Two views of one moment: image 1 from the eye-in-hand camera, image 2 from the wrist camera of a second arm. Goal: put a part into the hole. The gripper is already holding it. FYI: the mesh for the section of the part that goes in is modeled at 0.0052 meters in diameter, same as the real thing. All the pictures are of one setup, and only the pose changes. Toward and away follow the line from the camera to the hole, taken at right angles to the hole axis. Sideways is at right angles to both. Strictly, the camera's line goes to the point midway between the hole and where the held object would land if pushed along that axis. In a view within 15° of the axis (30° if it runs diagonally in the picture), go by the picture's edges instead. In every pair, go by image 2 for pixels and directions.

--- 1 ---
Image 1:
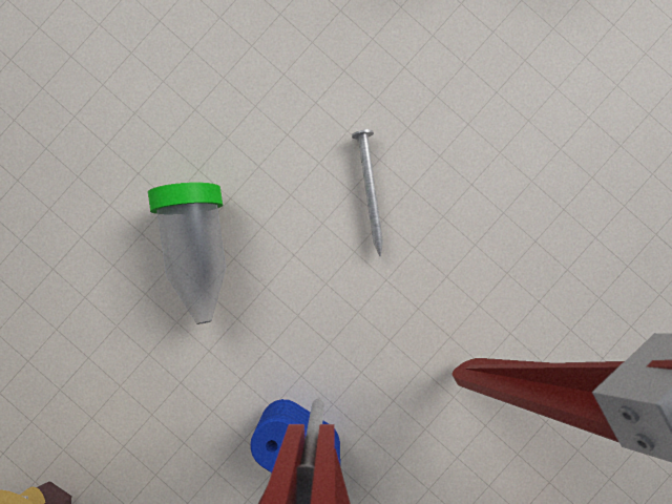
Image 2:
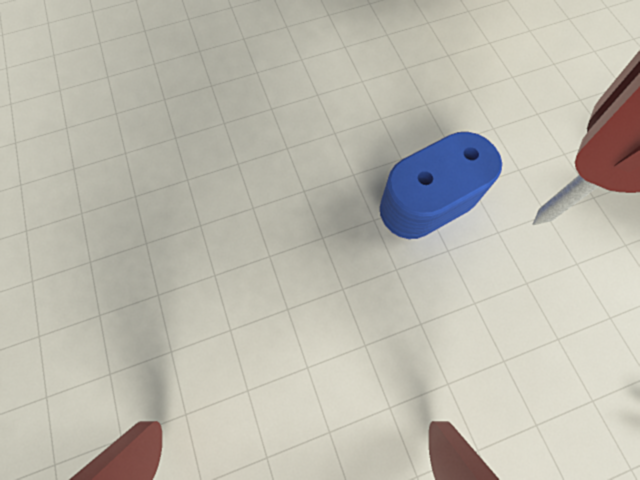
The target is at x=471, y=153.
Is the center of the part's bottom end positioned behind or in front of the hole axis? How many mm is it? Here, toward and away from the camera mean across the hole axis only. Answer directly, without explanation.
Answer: in front, 14.8 mm

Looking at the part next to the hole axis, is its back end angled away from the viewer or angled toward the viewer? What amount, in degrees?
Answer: away, 1°

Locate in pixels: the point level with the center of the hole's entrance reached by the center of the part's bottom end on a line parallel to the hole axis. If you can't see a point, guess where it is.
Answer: x=519, y=235

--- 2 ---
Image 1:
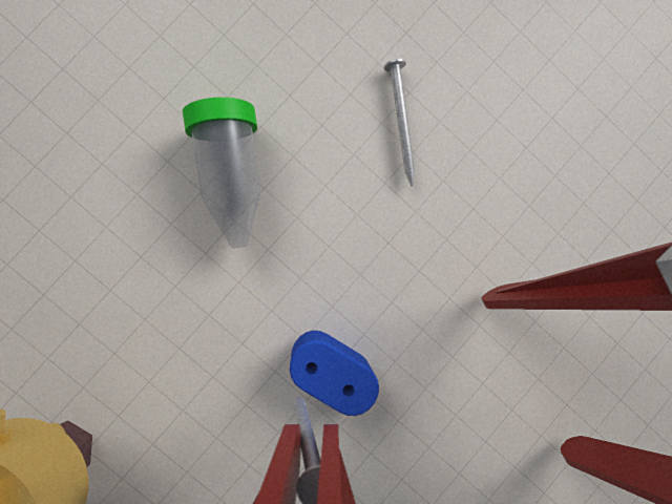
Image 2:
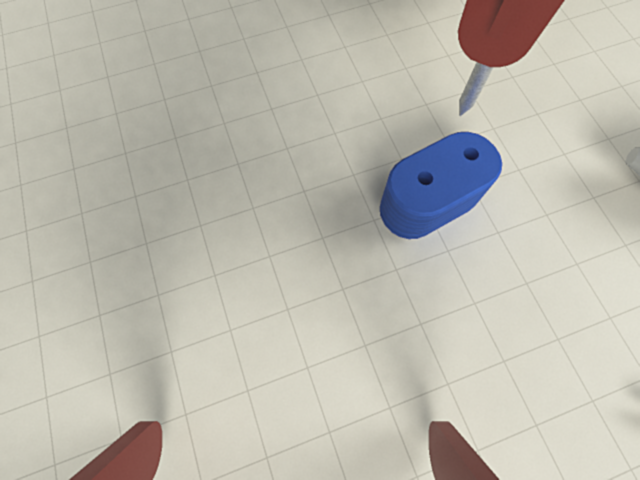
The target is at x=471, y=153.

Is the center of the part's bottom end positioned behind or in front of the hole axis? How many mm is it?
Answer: behind, 5.5 mm

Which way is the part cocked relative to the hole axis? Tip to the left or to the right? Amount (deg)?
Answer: 0°

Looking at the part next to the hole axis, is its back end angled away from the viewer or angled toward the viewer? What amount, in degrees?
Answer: toward, 6°

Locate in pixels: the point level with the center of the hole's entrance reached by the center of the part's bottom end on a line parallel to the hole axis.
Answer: x=452, y=131

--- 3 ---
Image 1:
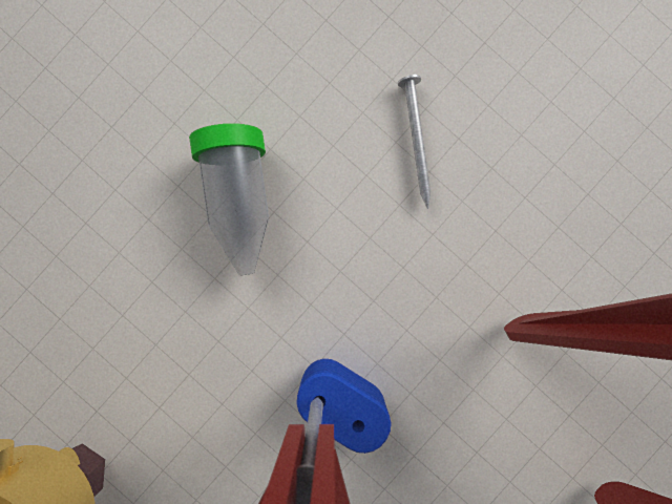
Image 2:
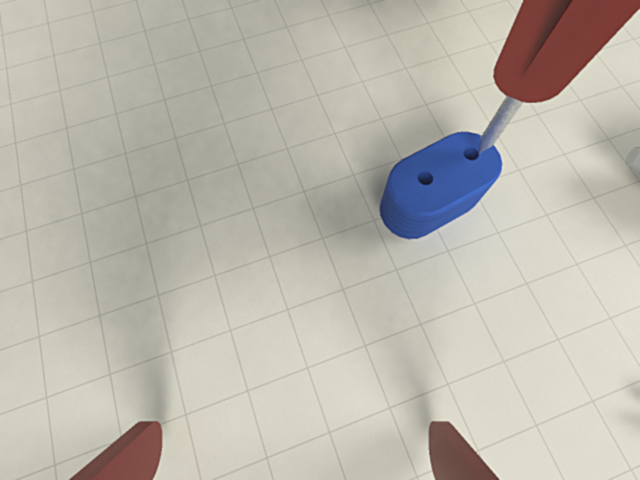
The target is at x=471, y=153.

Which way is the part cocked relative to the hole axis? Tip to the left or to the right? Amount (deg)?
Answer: 0°

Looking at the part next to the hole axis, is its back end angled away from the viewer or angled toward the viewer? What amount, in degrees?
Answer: 0°

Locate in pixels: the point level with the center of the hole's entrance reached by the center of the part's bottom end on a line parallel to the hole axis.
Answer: x=477, y=154
